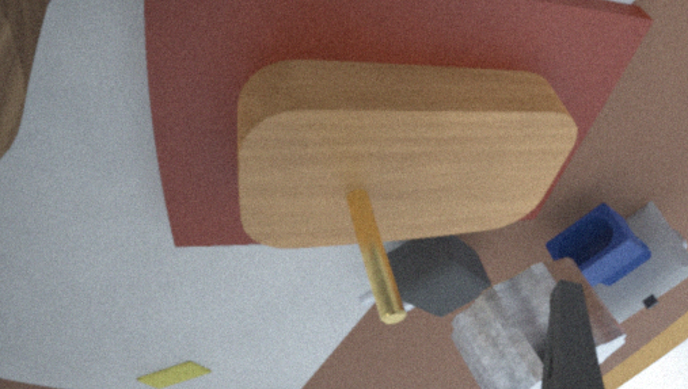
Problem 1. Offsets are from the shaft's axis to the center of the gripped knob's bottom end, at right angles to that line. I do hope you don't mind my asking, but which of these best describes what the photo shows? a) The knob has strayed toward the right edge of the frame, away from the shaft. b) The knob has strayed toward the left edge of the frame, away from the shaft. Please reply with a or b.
a

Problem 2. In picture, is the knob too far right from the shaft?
Yes

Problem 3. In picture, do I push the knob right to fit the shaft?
No

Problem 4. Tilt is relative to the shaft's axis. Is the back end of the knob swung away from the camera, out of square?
Yes

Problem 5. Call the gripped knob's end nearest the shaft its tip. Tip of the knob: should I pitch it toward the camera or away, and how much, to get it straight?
Away, 3°

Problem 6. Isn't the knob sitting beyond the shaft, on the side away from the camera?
Yes

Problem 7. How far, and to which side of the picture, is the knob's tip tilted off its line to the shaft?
6° to the left

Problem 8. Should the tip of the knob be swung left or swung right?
It should be swung right.
